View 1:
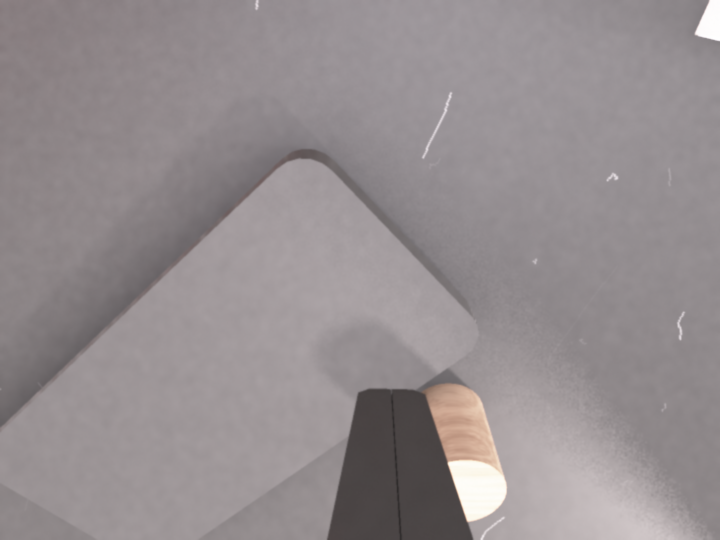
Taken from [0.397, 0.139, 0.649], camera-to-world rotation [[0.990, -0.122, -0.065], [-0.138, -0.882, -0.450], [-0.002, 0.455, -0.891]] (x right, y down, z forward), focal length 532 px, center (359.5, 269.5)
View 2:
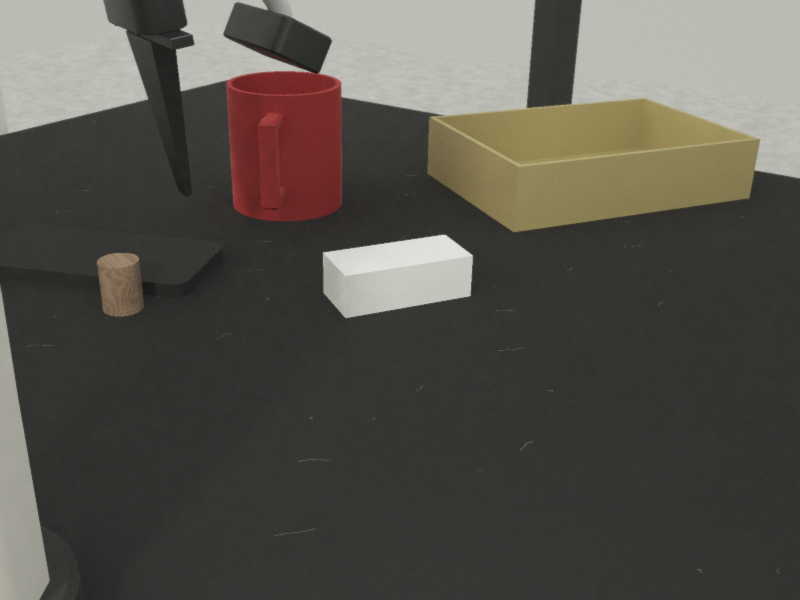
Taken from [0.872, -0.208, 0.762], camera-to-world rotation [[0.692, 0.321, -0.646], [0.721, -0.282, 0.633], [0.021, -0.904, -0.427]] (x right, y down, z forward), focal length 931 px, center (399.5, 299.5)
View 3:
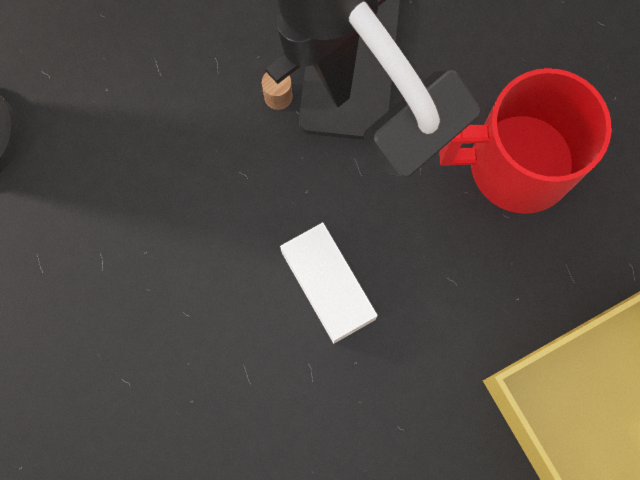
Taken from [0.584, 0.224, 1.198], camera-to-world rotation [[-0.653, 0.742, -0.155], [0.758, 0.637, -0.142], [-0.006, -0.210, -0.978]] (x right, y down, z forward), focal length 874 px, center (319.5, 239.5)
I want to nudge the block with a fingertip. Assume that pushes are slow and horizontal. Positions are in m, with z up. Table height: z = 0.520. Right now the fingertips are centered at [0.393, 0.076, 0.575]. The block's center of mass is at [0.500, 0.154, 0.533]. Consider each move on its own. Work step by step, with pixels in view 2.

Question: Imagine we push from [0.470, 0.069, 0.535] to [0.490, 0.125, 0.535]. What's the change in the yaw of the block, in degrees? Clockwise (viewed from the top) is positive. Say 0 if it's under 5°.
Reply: Center of mass: [397, 274]
Path: [253, 295] to [350, 280]
The line of the push goes through the center of mass.
That leaves almost no lever to turn it.
Answer: 0

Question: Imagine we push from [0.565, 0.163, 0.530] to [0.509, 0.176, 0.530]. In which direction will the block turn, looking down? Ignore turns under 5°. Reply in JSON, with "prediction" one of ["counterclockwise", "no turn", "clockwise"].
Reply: Center of mass: [397, 274]
Path: [486, 310] to [432, 274]
Looking along the push, its line passes 0.023 m right of the center of mass.
Pushing on the right turns it counterclockwise.
Answer: {"prediction": "counterclockwise"}

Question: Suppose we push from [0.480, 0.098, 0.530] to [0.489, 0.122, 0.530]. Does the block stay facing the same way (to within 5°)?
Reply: Center of mass: [397, 274]
Path: [305, 295] to [344, 288]
The line of the push goes through the center of mass.
That leaves almost no lever to turn it.
Answer: Yes.

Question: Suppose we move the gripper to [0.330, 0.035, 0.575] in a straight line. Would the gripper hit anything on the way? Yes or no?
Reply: Path of the gripper's tip: [185, 193] to [74, 182]
Height above the table: 0.055 m to 0.055 m
Nothing is in the way.
Answer: No

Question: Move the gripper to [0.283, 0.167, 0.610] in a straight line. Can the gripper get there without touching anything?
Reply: Path of the gripper's tip: [185, 193] to [208, 85]
Height above the table: 0.055 m to 0.090 m
Nothing is in the way.
Answer: Yes.
